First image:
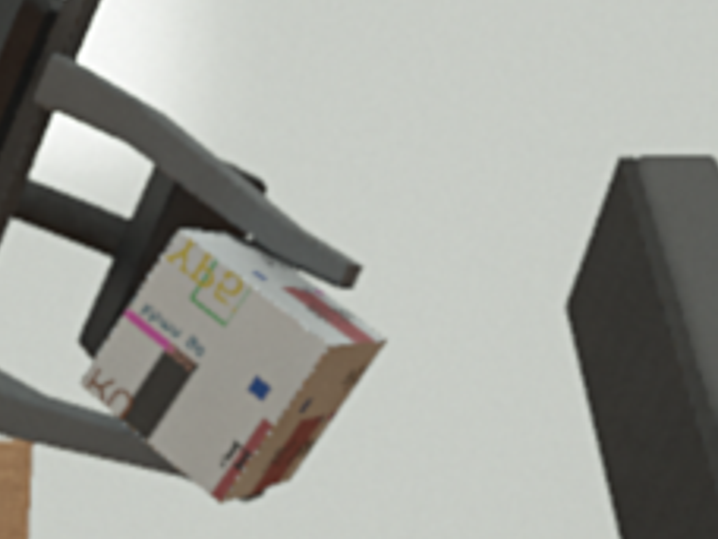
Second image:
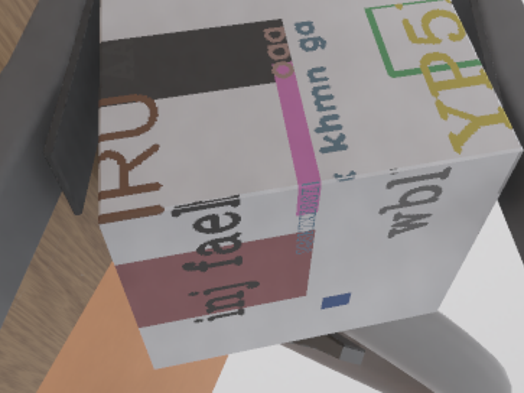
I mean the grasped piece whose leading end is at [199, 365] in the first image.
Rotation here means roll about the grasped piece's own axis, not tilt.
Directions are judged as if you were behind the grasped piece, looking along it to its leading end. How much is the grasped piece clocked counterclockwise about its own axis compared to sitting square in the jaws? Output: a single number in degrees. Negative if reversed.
+11
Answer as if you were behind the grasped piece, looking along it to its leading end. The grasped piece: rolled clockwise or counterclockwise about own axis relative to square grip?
Counterclockwise
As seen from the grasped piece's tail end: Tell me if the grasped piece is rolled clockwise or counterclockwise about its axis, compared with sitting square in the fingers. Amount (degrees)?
Counterclockwise, 11 deg
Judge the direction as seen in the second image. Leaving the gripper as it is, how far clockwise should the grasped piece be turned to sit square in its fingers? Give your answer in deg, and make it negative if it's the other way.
+11
